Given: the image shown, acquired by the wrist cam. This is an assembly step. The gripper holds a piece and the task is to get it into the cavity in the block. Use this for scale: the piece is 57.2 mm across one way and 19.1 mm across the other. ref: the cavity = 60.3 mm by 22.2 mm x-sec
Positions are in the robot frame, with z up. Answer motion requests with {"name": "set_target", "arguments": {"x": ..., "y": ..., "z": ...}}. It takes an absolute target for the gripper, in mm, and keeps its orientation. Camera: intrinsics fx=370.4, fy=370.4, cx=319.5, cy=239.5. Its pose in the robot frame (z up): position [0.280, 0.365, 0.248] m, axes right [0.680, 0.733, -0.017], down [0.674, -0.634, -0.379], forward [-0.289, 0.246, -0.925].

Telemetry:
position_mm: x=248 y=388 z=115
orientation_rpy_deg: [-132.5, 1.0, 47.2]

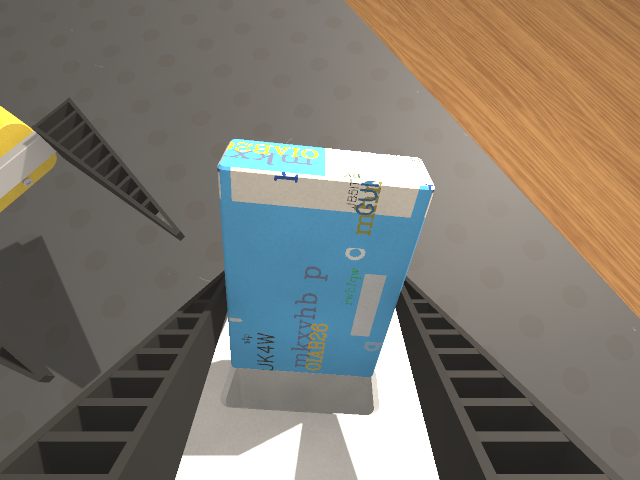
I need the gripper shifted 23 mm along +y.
{"name": "set_target", "arguments": {"x": 248, "y": 411, "z": 115}}
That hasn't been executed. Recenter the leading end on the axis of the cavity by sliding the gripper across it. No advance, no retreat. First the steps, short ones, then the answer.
Now at x=248 y=388 z=115
Move by x=3 y=-3 z=4
x: 248 + 3 = 251
y: 388 - 3 = 385
z: 115 + 4 = 119
Answer: {"name": "set_target", "arguments": {"x": 251, "y": 385, "z": 119}}
